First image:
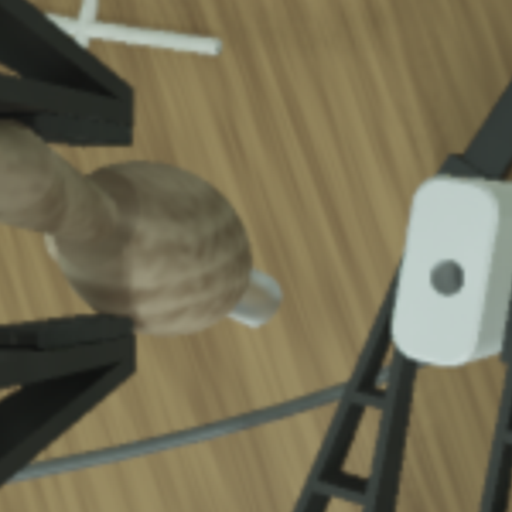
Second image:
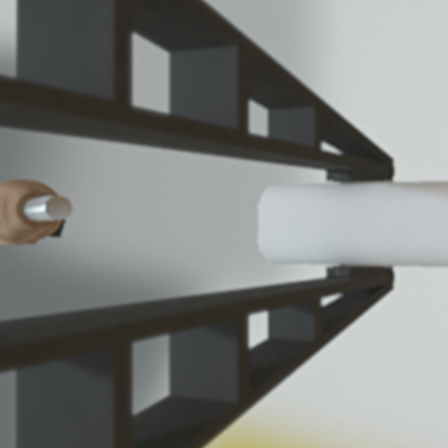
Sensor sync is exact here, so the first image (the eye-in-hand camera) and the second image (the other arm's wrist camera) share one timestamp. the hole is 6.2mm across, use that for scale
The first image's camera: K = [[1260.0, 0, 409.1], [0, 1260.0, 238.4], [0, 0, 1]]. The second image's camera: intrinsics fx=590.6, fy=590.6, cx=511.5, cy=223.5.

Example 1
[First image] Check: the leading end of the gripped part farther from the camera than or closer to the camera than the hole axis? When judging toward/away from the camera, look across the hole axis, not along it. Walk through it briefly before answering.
The first image: leading end at (258, 300), hole at (447, 277)
The second image: leading end at (58, 207), hole at (303, 219)
Let g be the gap along the axis, d the offset away from the first image's camera, and s the offset downward in the first image
s ≈ 0.3 mm
In the first image it looks 21.3 mm out along the axis: 0.36 g + 0.93 d = 21.3
In the second image it looks 54.6 mm out along the axis: 0.82 g + 0.17 d + 0.55 s = 54.6
Solving: g = 67.0 mm, d = -3.0 mm
So: closer
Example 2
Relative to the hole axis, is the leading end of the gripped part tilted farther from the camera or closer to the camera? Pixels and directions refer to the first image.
farther
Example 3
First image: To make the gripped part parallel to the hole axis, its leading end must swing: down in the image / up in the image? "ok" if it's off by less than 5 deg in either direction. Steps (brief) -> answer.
Leading end at (258, 300)
30 mm back along its center line: (107, 224)
If it were straight, that would be at (93, 318)
The difference has a component of 91.9 px up in the image
At about 11.05 px/mm, that's 91.9 / 11.05 = 8.3 mm
Its rear end leans asin(8.3 / 30) = 16° that way, so its leading end points down in the image
So: up
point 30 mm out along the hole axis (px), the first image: (370, 285)
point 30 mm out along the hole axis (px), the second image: (184, 219)
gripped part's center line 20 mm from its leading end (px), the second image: (24, 211)
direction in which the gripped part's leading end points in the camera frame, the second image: [0.85, -0.03, -0.53]
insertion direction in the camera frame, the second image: [0.96, 0.00, -0.27]
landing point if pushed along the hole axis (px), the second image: (305, 204)
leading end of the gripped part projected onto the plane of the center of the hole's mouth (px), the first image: (464, 277)
